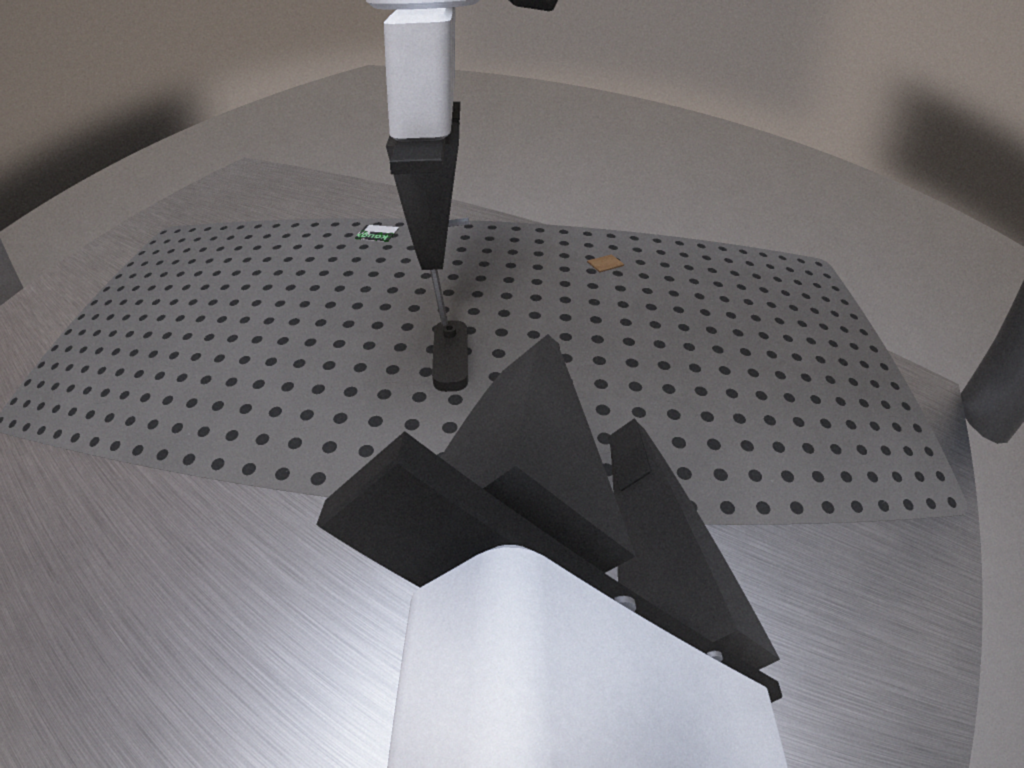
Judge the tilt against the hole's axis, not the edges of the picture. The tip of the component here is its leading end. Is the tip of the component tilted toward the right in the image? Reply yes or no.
yes
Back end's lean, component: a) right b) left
b
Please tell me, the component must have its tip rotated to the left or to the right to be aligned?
To the left.
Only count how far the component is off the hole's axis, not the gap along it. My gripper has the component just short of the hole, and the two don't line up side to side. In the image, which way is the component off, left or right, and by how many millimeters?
Left, 2.6 mm
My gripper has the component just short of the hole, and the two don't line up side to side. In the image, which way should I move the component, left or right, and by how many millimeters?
Right, 2.6 mm
